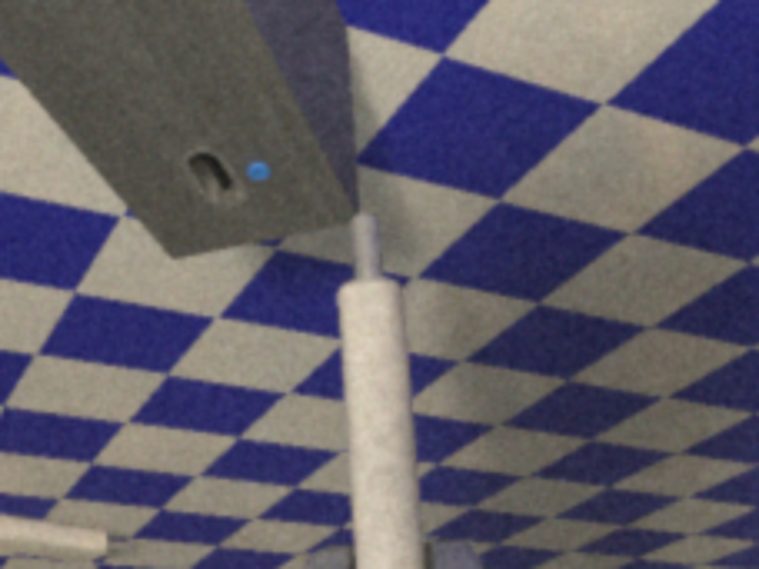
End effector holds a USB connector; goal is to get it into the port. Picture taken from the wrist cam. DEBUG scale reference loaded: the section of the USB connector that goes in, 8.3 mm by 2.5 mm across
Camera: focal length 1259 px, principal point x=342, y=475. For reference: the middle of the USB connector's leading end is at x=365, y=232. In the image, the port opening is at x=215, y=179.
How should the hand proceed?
Swing the USB connector's rear end 6° closer to the camera, pivoting on its tip. Roll it 13° counterclockwise, as seen from its rear end. Move the USB connector 14 mm left. Then guide it straight in.
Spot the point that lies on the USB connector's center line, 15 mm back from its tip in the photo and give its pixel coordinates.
x=377, y=388
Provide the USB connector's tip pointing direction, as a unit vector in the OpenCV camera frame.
[-0.06, -0.97, 0.25]
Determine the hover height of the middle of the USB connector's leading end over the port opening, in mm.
6
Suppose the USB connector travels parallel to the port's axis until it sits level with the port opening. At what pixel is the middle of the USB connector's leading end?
x=361, y=173
